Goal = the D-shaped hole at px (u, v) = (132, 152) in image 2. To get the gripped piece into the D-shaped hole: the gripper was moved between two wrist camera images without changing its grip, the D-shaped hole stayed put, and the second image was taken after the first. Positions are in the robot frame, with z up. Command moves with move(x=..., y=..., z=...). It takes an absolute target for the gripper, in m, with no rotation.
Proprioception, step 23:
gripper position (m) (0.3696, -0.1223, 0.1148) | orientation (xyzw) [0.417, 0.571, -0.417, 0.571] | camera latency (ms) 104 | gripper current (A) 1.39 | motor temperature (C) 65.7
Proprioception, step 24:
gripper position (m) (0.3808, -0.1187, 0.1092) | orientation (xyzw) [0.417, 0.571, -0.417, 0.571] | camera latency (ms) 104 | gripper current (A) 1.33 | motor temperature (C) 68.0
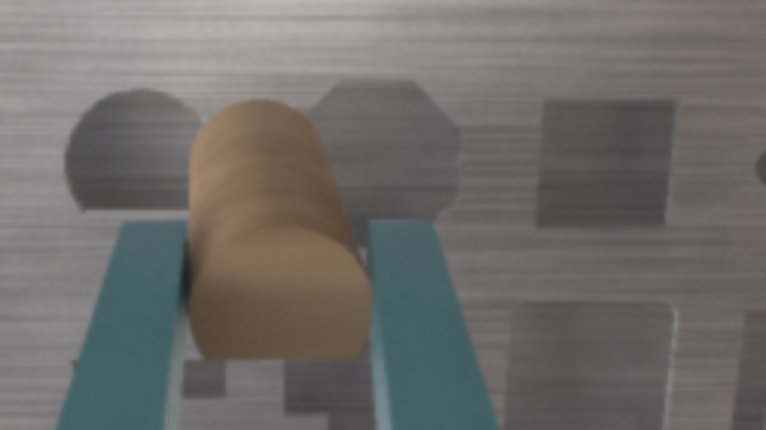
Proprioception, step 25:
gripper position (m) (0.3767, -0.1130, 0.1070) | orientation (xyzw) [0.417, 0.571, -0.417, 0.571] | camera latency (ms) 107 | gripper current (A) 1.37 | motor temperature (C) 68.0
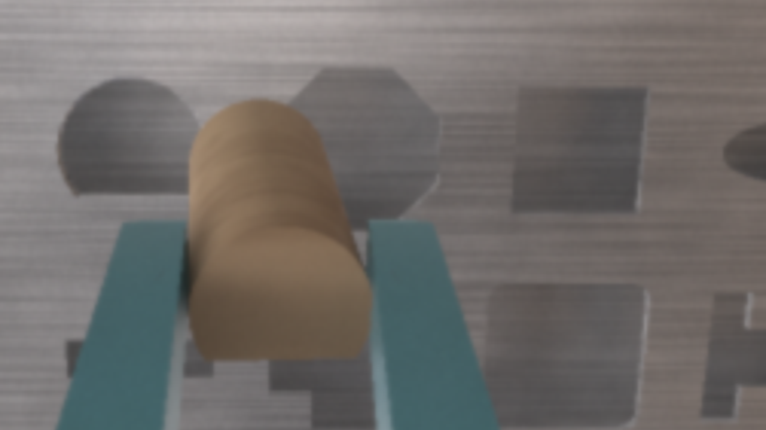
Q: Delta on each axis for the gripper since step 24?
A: (-0.0041, 0.0057, -0.0022)
